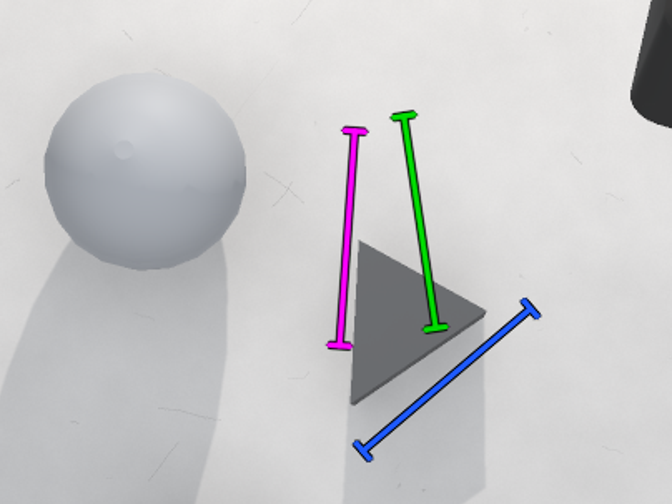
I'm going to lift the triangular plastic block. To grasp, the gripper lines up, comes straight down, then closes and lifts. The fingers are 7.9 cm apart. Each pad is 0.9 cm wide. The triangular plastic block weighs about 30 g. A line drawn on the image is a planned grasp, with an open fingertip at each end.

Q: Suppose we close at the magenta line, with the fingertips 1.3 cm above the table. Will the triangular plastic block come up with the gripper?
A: No
